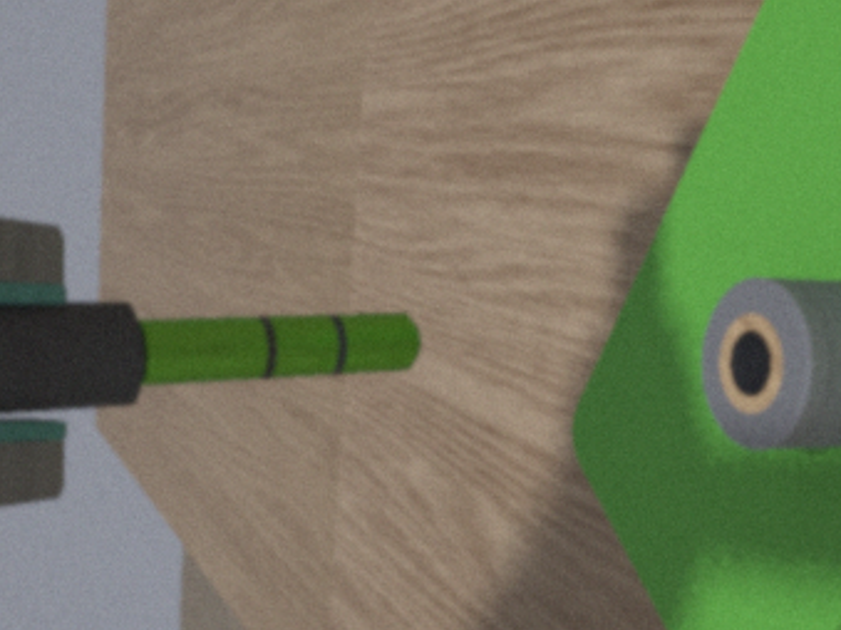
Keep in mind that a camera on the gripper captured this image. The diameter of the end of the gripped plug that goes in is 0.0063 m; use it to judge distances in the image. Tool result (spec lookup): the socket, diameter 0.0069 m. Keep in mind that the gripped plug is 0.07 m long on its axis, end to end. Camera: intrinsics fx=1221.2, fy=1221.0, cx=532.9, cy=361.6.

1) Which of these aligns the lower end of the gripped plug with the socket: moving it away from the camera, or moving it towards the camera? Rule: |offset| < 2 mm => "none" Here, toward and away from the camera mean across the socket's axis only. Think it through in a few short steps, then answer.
Tip at [411, 341], socket at [750, 363]
Gap along the axis ≈ 27.4 mm
Pushed straight in, it lands at [626, 343]
Its miss has a component of 123.3 px away from the camera
Scale that way ≈ 5.31 px/mm
Offset = 123.3 / 5.31 = 23.2 mm
=> Towards
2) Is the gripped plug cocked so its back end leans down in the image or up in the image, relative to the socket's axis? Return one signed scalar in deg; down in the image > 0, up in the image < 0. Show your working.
Tip at [411, 341]
30 mm back along its center line: [128, 353]
If it were straight, that would be at [120, 338]
The difference has a component of 14.8 px down in the image
At about 10.55 px/mm, that's 14.8 / 10.55 = 1.4 mm
Its back end leans asin(1.4 / 30) = 3° that way, so its tip points up in the image
=> 3
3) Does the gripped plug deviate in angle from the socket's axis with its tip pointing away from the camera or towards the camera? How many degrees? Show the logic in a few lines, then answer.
If it were straight, the gripped plug would be seen about 67° from end-on
It's seen about 62° from end-on
Its back end leans 67 - 62 = 5° towards the camera, so its tip points away from the camera
=> 5° away
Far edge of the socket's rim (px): [729, 363]
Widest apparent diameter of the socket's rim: 67 px
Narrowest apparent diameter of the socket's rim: 42 px
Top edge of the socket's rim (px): [750, 329]
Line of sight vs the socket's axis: 52°
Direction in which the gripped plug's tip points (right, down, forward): [0.83, -0.05, 0.55]
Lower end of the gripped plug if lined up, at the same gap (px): [510, 363]
